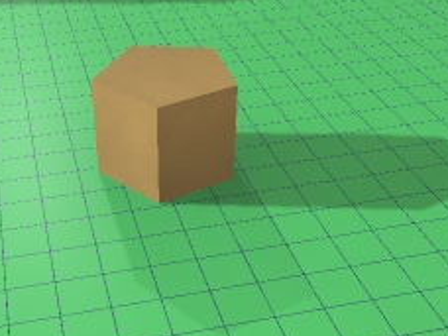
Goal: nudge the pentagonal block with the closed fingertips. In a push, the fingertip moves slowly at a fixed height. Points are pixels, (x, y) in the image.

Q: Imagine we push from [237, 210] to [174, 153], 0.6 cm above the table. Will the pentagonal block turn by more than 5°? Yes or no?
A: No
